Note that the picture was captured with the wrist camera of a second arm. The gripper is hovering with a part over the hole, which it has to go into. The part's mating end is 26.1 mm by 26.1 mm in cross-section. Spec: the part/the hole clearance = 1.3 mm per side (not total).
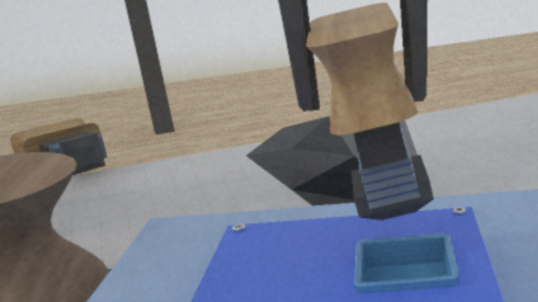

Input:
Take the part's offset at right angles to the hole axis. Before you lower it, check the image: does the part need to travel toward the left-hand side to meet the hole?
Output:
No
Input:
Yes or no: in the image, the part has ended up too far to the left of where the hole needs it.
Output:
Yes
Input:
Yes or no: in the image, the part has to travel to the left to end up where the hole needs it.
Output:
No
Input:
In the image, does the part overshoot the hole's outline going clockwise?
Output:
No.
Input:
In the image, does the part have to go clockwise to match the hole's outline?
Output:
Yes.
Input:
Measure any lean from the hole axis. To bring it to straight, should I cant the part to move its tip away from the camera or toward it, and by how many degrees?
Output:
Tip toward the camera, 2°
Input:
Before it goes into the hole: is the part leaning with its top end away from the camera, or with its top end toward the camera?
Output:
toward
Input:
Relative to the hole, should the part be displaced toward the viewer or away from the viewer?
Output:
Toward the viewer
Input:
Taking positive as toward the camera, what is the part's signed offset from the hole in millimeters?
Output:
-23.3 mm
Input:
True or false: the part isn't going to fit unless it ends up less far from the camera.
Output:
True
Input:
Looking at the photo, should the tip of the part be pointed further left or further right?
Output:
It should be pointed further left.
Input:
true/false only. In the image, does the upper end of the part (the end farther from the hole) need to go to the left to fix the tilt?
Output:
false
